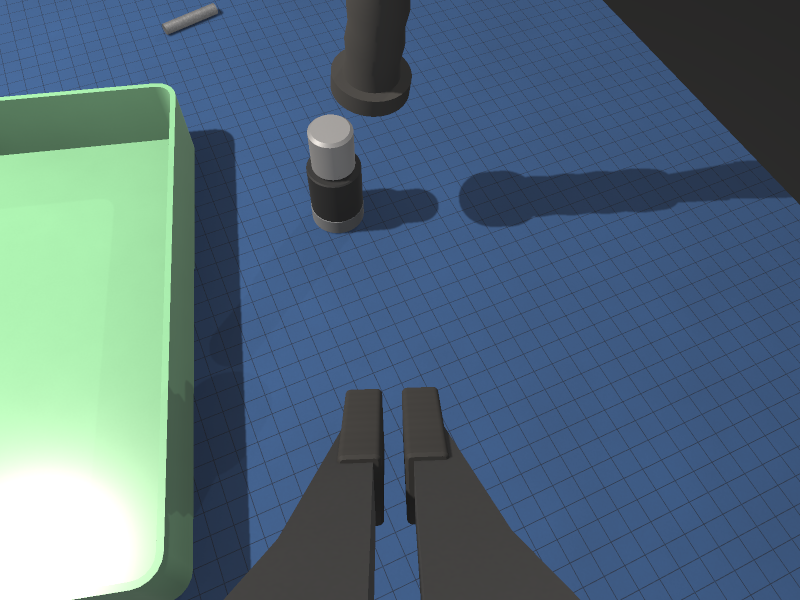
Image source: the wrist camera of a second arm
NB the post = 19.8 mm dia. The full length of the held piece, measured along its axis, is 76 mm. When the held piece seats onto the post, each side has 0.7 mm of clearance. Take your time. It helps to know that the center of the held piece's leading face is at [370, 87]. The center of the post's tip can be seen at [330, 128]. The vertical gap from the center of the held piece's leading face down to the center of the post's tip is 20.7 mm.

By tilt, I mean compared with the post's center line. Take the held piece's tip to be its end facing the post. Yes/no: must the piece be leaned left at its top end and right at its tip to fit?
yes
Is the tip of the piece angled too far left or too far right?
Too far left
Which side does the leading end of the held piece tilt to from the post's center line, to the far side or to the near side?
Far side
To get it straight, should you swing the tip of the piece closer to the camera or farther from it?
closer
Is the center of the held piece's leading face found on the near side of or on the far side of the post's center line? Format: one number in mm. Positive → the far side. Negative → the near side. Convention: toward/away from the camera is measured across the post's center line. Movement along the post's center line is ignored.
0
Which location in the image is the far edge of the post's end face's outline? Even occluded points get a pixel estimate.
[329, 114]
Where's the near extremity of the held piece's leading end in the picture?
[372, 117]
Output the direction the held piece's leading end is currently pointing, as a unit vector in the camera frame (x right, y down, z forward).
[-0.12, 0.48, 0.87]
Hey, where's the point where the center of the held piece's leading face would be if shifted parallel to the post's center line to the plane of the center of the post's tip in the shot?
[371, 126]
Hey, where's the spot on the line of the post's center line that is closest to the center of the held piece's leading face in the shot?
[326, 90]
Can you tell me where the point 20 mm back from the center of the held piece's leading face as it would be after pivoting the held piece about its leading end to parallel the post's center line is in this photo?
[369, 45]
